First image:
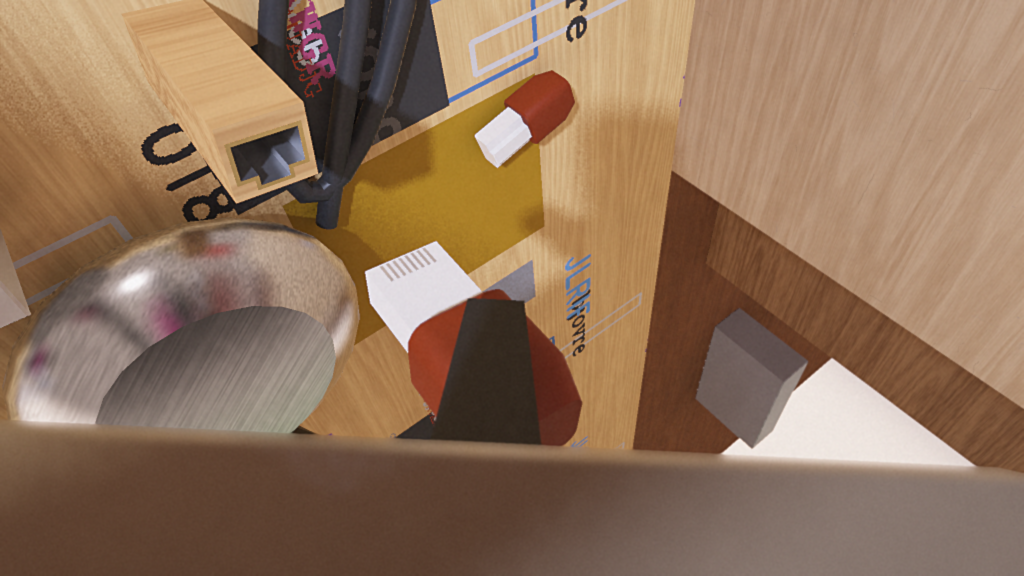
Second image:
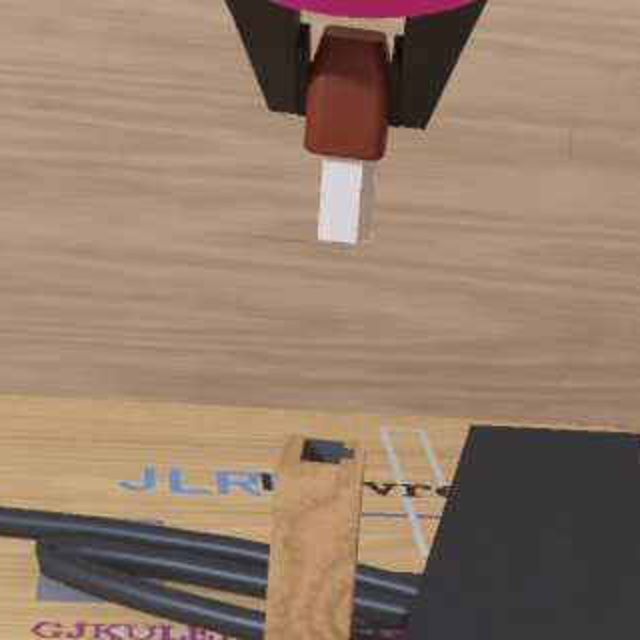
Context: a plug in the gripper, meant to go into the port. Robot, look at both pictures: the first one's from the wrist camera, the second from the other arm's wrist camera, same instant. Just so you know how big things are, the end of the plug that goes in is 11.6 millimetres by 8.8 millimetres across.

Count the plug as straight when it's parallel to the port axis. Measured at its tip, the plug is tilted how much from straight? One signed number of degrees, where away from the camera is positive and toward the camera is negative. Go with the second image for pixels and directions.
+1.6°
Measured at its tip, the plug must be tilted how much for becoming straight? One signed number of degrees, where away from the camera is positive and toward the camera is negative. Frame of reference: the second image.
-1.6°
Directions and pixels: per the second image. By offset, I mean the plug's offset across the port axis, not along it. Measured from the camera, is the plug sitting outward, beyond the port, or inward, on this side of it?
Outward
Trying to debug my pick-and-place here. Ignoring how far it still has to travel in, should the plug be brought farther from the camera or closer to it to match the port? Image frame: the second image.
Closer
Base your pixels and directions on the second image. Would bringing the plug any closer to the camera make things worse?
No
